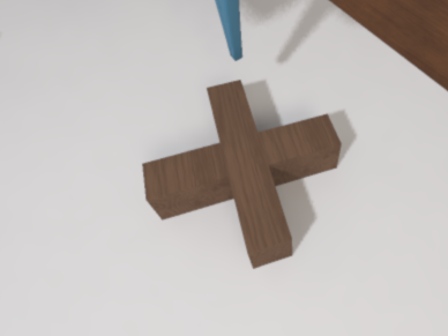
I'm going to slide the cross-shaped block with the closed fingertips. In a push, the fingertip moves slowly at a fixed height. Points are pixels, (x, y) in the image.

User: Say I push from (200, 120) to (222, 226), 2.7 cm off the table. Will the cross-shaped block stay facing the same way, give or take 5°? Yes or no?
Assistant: No
